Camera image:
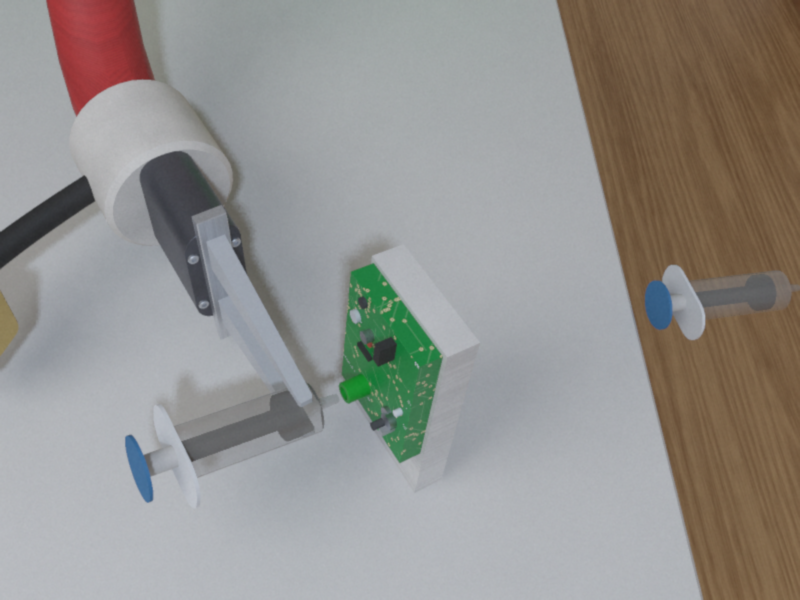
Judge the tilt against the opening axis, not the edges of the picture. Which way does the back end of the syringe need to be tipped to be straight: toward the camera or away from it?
The back end needs to be tipped away from the camera.
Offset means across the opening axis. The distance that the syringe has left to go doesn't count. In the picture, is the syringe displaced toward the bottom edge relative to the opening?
Yes
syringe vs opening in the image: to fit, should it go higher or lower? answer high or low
high
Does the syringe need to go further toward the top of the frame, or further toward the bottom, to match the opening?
Further toward the top
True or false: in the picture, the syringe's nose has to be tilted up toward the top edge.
True
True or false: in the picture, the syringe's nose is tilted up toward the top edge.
False
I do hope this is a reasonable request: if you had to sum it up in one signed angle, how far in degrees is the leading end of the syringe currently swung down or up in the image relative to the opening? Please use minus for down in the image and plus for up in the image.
-4°
